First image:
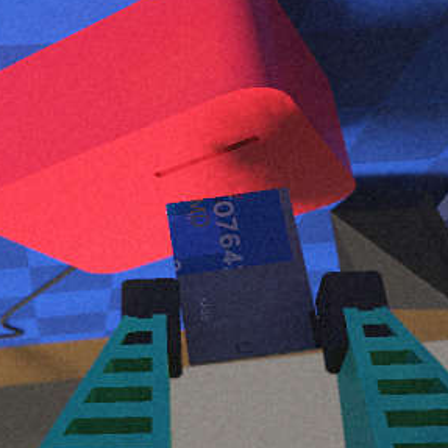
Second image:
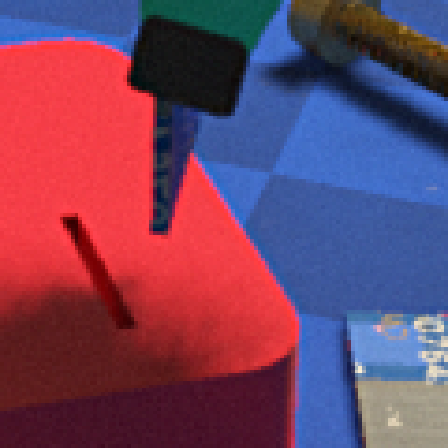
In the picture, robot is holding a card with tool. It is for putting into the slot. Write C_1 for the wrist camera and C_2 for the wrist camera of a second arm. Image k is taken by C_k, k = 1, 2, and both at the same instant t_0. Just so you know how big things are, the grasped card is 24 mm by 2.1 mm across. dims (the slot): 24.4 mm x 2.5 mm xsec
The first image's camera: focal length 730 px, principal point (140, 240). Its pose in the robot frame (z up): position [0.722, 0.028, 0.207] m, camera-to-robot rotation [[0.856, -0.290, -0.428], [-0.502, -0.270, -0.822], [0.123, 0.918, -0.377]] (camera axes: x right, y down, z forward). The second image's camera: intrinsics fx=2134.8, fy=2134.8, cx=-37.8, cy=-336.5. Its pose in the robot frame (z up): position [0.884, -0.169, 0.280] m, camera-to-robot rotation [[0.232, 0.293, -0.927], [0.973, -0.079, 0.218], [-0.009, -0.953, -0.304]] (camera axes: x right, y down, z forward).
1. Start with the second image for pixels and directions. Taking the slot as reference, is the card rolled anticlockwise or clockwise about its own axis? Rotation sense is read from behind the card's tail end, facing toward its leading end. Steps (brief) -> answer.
Across its leading end, its midline runs from (166, 179) to (184, 181)
Matched to the slot, that would run from (166, 181) to (184, 179)
So it's rolled about 27° clockwise
Answer: Clockwise

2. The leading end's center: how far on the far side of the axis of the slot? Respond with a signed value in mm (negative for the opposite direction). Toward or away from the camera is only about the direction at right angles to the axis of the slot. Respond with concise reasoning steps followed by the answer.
The second image: leading end at (175, 180), slot at (96, 269)
The first image: leading end at (226, 197), slot at (205, 157)
Let g be the gap along the axis, d the offset away from the second image's camera, and s the offset to the right in the second image
s ≈ 9.0 mm
In the second image it looks 10.1 mm out along the axis: 0.83 g + 0.55 d - 0.01 s = 10.1
In the first image it looks 2.6 mm across the axis (right is positive): -1.0 d - 0.04 s = 2.6
Solving: g = 14.2 mm, d = -3.0 mm
Answer: -3.0

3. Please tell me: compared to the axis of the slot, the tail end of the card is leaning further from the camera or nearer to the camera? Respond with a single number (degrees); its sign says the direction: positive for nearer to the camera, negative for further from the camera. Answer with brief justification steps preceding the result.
If it were straight, the card would be seen about 59° from end-on
It's seen about 59° from end-on
Its tail end leans 59 - 59 = 0°
Answer: 0
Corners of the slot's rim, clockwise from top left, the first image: (153, 174), (255, 135), (260, 139), (159, 177)
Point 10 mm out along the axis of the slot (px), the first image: (212, 199)
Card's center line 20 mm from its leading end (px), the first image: (244, 293)
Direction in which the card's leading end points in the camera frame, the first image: [-0.12, -0.92, 0.38]
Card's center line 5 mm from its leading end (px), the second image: (176, 142)
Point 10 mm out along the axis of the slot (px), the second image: (97, 195)
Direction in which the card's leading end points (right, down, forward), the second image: [0.01, 0.95, 0.30]
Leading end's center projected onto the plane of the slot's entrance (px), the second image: (172, 286)
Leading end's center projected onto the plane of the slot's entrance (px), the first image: (214, 134)

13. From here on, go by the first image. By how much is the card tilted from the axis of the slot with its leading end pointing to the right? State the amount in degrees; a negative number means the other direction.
0
